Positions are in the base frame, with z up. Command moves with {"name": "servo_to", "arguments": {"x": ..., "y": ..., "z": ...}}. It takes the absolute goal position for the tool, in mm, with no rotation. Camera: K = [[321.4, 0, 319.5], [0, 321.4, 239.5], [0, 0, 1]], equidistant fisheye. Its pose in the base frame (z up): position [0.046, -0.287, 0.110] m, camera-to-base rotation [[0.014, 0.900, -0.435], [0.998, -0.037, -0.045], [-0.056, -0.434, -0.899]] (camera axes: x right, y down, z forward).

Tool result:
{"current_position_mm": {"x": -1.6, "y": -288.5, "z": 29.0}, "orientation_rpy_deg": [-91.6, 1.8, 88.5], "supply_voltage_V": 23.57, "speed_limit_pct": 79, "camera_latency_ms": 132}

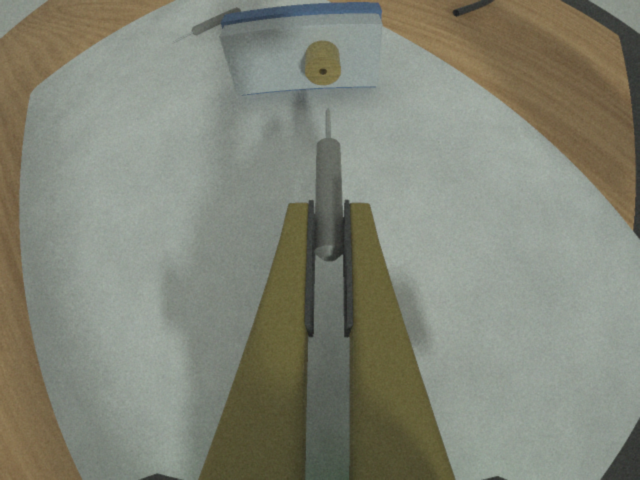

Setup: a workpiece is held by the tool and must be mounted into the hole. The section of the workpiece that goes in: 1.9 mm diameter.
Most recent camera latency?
132 ms
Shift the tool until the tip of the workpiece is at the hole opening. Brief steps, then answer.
Now at {"x": -1.6, "y": -288.5, "z": 29.0}
Move by {"x": -19.3, "y": -1.3, "z": 4.5}
x: -1.6 - 19.3 = -20.9
y: -288.5 - 1.3 = -289.8
z: 29.0 + 4.5 = 33.5
=> {"name": "servo_to", "arguments": {"x": -20.9, "y": -289.8, "z": 33.5}}
